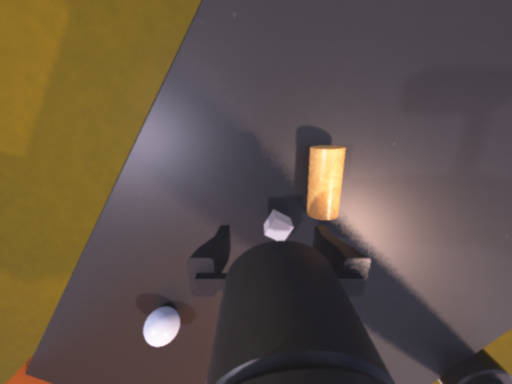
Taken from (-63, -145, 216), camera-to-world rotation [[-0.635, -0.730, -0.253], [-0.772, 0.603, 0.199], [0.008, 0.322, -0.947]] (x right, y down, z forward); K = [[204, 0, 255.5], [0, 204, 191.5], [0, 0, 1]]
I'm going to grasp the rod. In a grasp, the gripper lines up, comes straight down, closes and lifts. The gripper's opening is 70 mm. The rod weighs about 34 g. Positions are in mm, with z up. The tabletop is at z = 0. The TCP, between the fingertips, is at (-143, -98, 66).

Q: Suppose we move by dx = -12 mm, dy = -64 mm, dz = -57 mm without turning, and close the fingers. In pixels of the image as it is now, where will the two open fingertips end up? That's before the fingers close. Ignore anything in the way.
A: (288, 182) and (354, 182)

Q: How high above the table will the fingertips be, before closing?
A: 9 mm

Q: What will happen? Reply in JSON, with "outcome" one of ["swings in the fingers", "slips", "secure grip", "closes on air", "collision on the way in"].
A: {"outcome": "secure grip"}

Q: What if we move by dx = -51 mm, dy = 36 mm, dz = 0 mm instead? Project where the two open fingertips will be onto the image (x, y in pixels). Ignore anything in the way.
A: (237, 295) and (312, 295)

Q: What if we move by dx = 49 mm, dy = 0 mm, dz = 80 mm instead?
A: (128, 261) and (300, 261)

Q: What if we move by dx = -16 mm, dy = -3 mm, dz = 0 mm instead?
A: (244, 248) and (326, 248)

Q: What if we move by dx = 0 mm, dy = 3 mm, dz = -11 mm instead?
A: (228, 233) and (307, 233)

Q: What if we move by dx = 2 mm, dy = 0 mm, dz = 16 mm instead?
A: (225, 246) and (317, 247)

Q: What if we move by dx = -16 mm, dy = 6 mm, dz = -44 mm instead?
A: (241, 229) and (306, 229)

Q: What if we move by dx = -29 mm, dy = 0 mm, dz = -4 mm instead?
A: (252, 257) and (330, 257)

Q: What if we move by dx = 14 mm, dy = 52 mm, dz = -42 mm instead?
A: (189, 234) and (255, 235)
